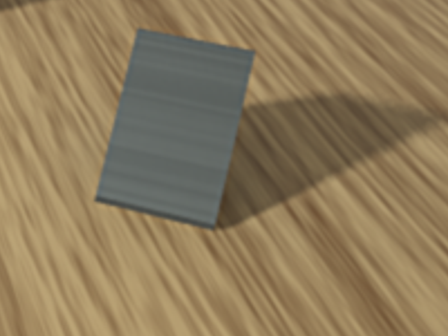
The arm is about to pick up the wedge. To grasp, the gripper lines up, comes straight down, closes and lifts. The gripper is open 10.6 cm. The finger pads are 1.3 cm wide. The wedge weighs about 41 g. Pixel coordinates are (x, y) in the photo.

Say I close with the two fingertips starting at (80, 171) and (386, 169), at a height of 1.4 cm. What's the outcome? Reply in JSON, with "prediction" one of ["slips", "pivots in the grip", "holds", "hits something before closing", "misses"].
{"prediction": "slips"}
